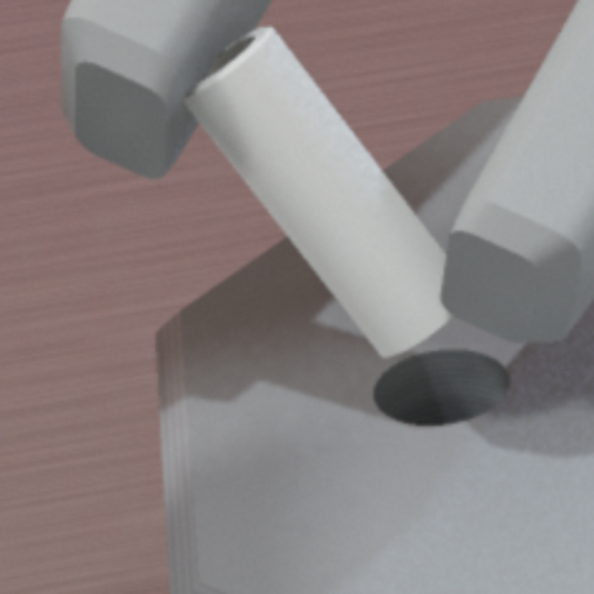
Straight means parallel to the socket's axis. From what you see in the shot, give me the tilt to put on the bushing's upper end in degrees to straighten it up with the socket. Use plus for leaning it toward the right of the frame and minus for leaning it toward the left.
28°
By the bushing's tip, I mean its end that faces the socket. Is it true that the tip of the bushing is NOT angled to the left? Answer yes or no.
yes
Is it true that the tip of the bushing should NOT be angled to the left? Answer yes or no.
no
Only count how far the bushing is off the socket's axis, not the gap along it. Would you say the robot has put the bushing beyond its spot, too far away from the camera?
No
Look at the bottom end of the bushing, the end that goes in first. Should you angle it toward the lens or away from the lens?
away
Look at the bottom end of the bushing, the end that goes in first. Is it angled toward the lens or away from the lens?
toward
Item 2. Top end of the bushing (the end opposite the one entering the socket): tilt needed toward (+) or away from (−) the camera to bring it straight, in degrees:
17°
